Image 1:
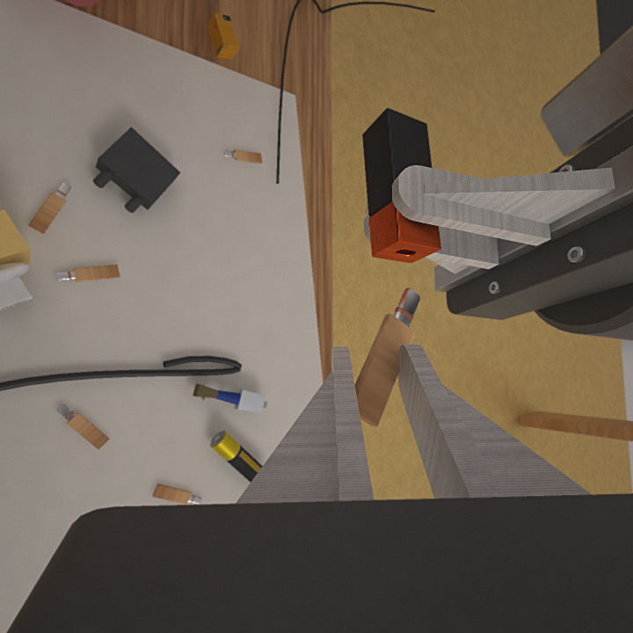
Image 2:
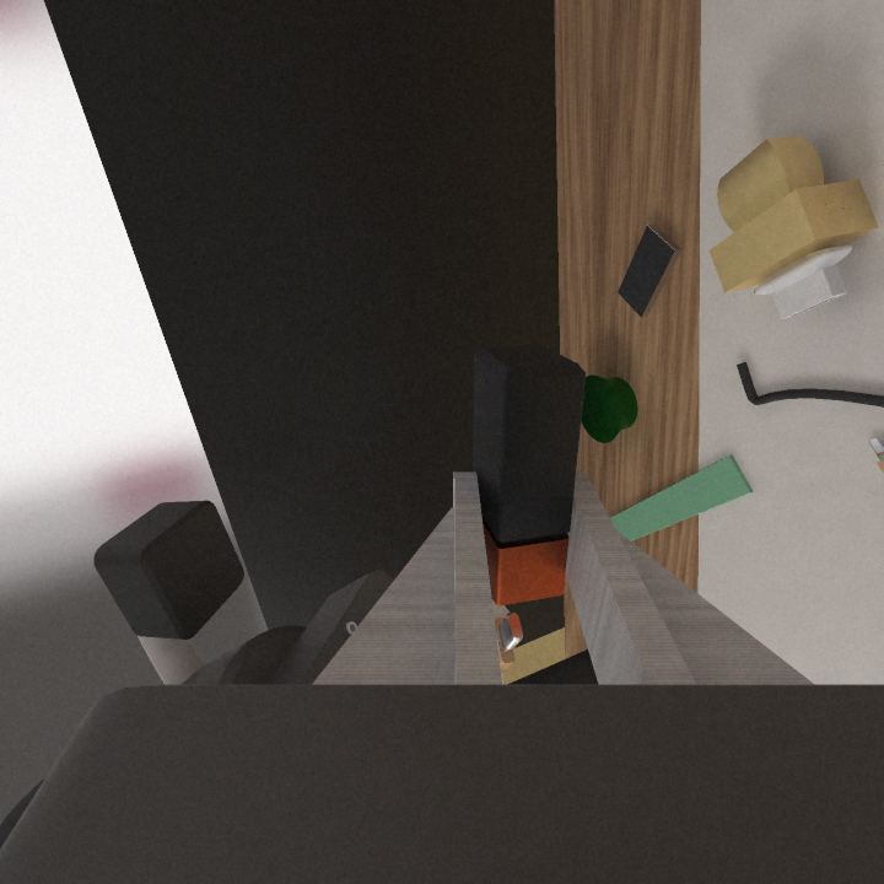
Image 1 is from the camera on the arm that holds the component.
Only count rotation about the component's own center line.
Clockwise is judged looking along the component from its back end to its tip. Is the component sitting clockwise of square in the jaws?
Yes
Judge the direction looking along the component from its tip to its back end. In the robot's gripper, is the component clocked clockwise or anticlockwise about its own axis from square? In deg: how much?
Anticlockwise, 31°
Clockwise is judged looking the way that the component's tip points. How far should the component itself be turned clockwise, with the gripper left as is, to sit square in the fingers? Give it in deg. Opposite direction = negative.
-31
